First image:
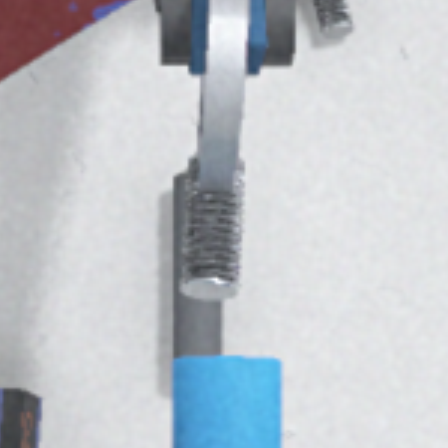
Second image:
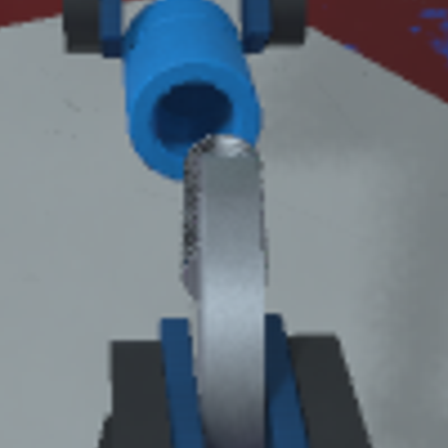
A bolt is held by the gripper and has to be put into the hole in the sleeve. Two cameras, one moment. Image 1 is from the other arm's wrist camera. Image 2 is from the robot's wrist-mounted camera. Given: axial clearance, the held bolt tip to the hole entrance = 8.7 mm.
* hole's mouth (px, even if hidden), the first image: [227, 358]
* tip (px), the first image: [209, 291]
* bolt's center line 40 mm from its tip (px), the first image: [223, 25]
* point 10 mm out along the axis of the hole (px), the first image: [226, 280]
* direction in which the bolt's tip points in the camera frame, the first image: [-0.07, 0.97, -0.22]
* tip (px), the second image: [222, 165]
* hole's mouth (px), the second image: [195, 122]
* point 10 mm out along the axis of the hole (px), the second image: [202, 159]
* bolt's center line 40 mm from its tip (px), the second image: [228, 444]
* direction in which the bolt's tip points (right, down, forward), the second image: [0.05, -0.61, 0.79]
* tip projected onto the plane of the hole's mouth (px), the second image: [215, 132]
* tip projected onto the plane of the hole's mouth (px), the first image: [210, 359]

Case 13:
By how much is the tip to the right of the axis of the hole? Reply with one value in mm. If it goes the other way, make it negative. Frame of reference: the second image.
2

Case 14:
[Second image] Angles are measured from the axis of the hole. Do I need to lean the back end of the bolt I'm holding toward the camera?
Yes.

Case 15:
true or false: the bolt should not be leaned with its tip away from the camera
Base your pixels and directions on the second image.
false

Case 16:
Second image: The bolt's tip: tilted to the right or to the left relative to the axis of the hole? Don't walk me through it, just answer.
right

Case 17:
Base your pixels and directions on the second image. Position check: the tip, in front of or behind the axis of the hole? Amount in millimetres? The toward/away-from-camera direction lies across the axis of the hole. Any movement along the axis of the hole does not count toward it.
behind, 2 mm

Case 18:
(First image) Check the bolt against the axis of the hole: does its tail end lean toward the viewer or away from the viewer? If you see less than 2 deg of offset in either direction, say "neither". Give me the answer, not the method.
away

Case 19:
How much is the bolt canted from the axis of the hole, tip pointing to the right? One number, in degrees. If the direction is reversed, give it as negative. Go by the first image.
-3

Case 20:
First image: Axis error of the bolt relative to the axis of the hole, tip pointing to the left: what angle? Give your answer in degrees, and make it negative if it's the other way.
3
